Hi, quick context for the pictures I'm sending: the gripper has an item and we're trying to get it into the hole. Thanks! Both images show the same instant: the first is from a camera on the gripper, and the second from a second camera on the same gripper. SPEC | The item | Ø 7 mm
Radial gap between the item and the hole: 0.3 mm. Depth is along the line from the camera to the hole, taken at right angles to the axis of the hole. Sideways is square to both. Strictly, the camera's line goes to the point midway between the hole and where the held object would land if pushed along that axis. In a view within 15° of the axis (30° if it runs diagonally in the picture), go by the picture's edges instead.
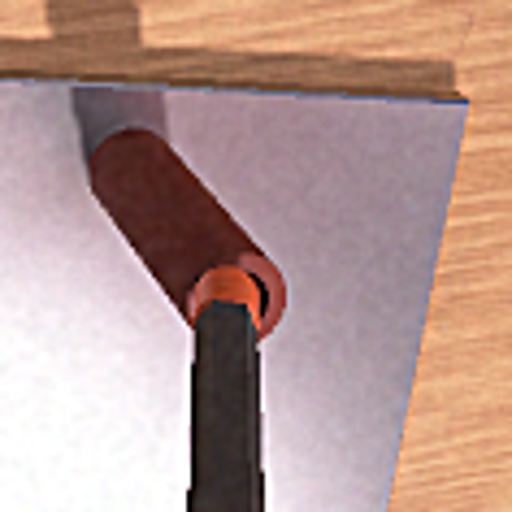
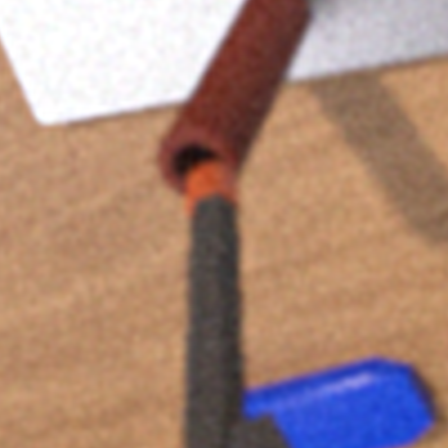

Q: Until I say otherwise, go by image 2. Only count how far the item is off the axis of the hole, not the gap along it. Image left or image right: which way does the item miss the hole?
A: Image right
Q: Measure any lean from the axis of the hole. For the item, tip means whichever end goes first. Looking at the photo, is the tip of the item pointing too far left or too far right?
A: It's pointing too far left.
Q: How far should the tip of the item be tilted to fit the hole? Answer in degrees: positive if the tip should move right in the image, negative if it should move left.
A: +11°
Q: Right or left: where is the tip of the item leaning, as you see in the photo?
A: left
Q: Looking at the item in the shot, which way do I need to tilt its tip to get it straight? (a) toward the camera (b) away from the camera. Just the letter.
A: a
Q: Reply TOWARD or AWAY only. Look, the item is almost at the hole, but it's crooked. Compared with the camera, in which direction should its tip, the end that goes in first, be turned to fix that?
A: TOWARD
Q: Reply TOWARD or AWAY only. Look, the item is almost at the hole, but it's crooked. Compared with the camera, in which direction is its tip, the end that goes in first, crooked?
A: AWAY
